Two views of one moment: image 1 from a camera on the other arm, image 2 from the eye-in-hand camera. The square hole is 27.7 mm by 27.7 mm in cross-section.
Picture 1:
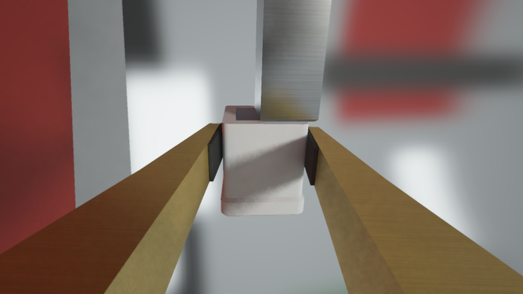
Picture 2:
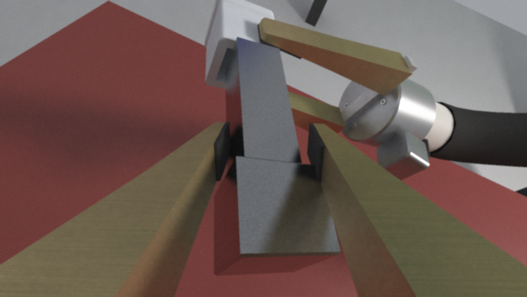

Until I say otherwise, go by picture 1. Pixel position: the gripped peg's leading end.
(283, 115)
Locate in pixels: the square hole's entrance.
(262, 113)
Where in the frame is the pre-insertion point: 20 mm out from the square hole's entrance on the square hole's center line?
(264, 73)
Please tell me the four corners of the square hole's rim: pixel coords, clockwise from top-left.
(236, 107), (284, 108), (294, 120), (235, 120)
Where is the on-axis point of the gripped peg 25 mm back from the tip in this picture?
(286, 64)
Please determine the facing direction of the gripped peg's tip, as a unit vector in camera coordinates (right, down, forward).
[-0.03, 0.94, 0.35]
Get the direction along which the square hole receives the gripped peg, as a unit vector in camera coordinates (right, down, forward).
[-0.03, 0.94, 0.35]
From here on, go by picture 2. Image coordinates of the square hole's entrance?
(241, 70)
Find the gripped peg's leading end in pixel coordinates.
(251, 59)
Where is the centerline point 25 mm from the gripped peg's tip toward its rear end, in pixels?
(254, 87)
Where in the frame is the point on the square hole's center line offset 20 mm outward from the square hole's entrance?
(242, 92)
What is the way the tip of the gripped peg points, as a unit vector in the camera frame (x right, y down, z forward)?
[-0.09, -0.84, 0.53]
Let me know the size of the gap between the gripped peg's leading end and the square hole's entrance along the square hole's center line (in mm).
0.1
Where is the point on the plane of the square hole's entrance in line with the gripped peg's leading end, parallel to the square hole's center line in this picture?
(251, 59)
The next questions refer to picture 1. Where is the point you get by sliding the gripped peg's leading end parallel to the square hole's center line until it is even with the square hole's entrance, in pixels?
(283, 115)
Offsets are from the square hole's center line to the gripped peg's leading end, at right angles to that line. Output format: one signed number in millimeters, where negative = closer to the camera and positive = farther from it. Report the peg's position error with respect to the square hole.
-1.8
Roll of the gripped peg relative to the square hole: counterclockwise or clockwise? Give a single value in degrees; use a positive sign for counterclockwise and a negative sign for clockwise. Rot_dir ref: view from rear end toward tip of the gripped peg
2
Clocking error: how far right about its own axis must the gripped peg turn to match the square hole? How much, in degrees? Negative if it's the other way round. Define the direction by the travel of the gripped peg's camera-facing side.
-2
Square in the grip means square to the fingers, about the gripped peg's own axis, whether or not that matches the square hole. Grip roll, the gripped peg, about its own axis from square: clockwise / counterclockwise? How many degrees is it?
22° clockwise
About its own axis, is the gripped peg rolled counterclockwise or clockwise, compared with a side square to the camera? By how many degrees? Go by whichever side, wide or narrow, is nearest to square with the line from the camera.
12° counterclockwise
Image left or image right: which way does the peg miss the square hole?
Image right
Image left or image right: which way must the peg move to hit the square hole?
Image left
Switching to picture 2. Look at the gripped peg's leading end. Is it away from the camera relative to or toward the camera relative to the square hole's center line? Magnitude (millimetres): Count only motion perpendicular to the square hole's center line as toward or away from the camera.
8.3 mm toward
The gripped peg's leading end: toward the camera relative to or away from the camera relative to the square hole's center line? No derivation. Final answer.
Toward
